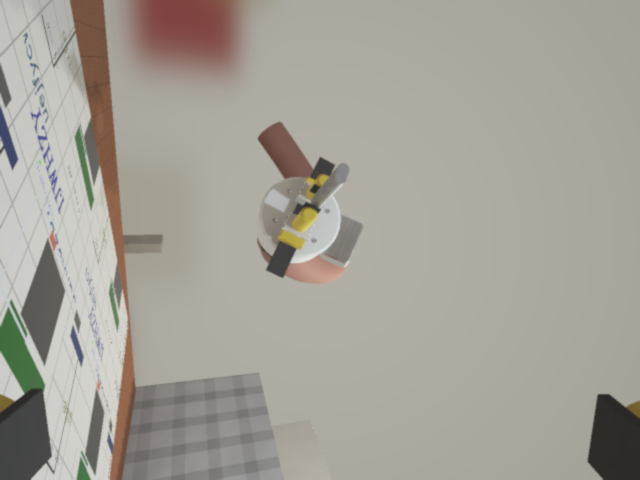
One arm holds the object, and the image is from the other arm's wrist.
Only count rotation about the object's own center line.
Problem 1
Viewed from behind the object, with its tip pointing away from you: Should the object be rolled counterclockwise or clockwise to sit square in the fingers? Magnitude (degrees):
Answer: Counterclockwise, 6.2°
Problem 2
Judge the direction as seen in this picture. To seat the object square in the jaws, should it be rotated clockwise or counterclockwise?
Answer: Clockwise
